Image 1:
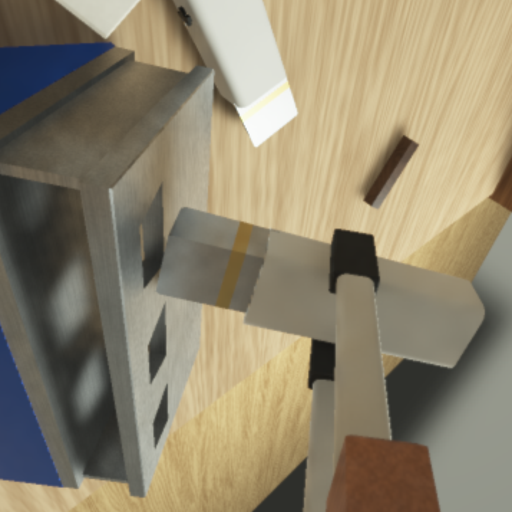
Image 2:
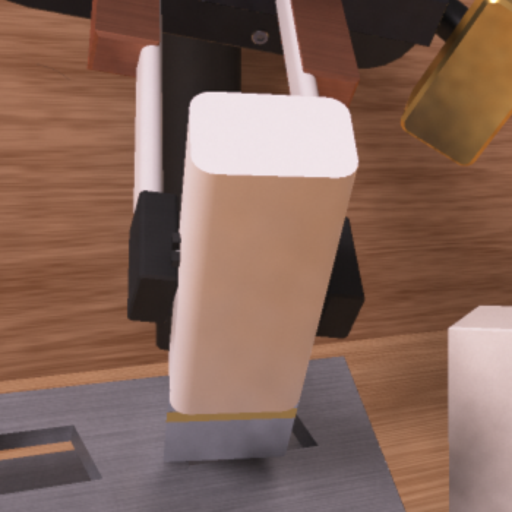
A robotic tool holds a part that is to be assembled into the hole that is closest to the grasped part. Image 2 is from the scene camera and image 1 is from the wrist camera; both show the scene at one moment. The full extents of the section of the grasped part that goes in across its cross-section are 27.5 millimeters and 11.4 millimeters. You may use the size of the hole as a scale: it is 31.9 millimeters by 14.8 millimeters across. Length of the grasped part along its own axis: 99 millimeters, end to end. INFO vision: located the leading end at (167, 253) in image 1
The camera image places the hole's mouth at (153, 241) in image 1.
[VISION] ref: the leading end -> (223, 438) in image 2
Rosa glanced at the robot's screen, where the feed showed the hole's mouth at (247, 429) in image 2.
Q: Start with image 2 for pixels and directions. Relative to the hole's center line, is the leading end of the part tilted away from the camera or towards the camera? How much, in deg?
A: 7° away

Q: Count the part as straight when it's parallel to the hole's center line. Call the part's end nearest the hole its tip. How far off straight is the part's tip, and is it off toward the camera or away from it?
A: 7°, away from the camera

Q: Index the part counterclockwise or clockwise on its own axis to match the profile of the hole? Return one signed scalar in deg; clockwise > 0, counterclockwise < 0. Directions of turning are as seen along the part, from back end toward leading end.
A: -11

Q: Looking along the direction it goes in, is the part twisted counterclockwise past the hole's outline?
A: No.

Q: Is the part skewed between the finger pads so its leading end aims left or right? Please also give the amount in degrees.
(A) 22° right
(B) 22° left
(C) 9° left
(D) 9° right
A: D

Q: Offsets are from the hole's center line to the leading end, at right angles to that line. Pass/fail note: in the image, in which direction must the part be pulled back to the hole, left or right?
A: Right

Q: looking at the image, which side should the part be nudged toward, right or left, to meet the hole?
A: right

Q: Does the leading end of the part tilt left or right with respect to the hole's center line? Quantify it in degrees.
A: 5° right

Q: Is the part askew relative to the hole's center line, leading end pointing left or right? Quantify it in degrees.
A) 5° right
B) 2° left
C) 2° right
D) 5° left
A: A

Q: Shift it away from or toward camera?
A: Away

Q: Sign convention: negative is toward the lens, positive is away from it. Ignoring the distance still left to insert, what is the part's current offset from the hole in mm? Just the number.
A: -6
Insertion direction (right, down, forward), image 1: [-0.97, -0.20, -0.09]
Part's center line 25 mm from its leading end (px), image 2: (233, 378)
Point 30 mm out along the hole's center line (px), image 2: (276, 349)
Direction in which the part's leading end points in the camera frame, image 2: [-0.21, 0.69, 0.69]
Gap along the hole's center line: 3 mm
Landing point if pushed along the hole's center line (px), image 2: (221, 444)
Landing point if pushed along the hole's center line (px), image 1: (158, 252)

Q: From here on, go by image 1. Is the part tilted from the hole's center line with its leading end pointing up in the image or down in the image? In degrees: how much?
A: 3° up
